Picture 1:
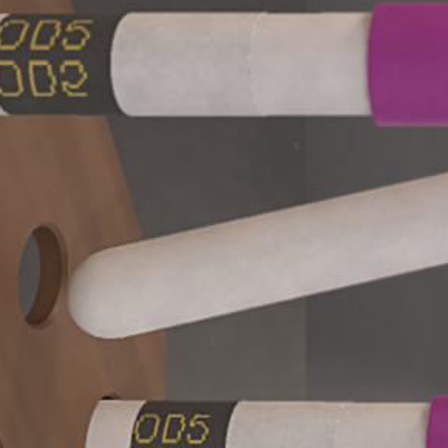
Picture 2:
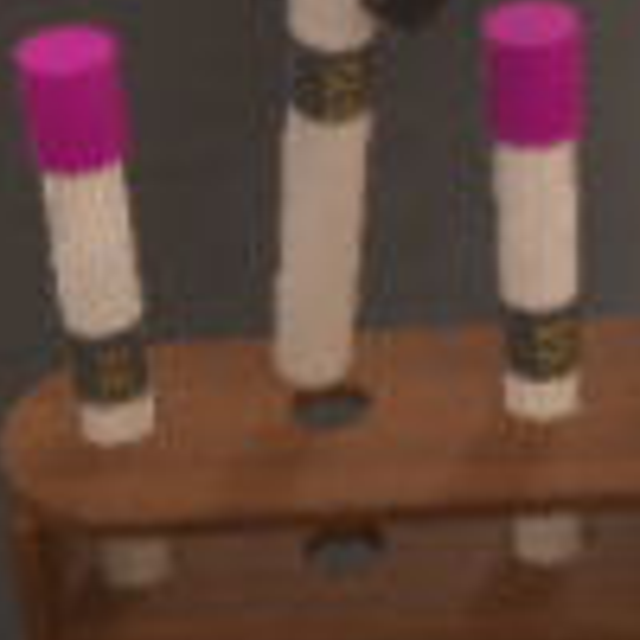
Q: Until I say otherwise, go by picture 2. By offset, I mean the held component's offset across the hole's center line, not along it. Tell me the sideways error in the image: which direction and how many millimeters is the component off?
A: Left, 1.7 mm

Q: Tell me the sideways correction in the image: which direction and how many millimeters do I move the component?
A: Right, 1.7 mm

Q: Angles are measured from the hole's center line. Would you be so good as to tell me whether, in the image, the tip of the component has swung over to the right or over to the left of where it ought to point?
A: It has swung 6° over to the left.

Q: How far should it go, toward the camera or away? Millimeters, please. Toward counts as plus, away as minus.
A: +1.9 mm

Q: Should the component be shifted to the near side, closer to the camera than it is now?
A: Yes

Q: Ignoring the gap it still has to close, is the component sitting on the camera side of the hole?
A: No

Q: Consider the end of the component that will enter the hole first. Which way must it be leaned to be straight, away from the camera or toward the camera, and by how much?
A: Toward the camera, 12°

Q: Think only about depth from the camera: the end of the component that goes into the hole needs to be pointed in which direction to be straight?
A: Toward the camera

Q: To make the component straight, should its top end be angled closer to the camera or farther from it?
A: It should be angled farther from the camera.
